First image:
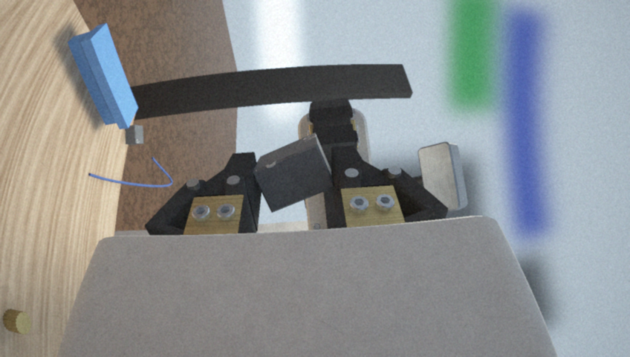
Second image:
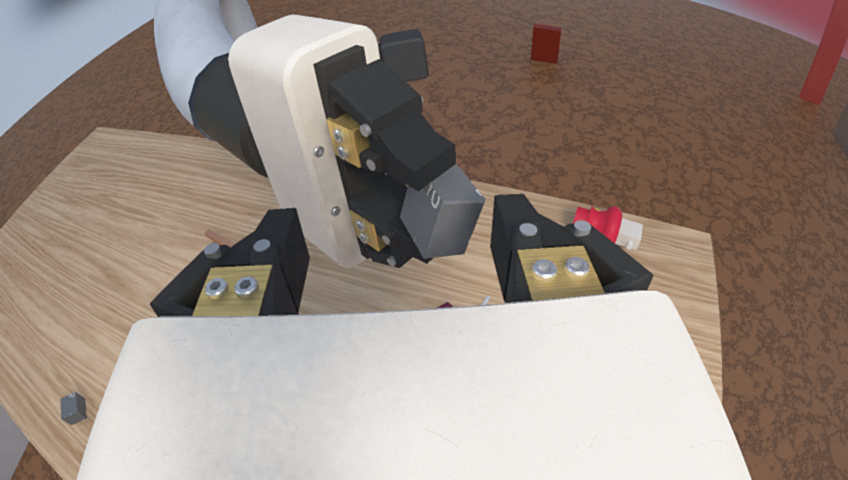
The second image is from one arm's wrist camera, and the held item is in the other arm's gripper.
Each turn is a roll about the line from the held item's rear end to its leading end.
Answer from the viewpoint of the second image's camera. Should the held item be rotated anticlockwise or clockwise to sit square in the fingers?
Anticlockwise

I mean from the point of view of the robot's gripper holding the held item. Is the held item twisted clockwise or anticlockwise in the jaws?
Anticlockwise

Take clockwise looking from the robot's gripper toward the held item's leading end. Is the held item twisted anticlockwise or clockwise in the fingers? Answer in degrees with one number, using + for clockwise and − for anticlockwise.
-19.9

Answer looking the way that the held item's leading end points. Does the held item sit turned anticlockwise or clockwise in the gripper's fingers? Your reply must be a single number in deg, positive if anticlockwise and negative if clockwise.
+19.9
